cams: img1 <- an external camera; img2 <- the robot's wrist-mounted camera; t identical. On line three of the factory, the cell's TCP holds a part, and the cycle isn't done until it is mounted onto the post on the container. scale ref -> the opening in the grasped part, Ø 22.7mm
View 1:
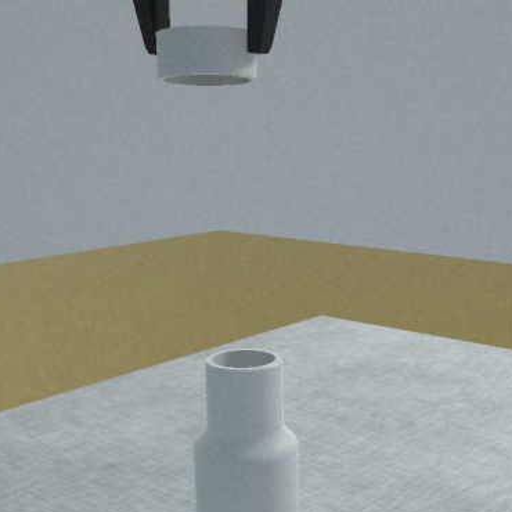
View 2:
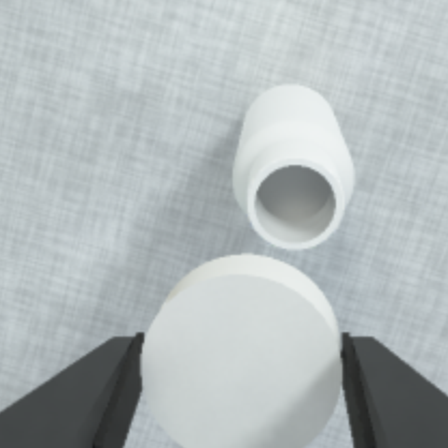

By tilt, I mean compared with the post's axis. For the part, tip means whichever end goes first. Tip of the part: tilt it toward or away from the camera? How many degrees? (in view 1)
Away, 5°

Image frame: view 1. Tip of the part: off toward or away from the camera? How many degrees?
Toward, 5°

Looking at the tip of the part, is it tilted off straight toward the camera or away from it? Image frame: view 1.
Toward

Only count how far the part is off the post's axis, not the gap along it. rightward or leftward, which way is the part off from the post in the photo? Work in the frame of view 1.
leftward

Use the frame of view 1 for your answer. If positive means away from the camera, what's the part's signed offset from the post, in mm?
+3 mm

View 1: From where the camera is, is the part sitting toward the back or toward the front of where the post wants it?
back

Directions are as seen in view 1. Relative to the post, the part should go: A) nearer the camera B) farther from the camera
A
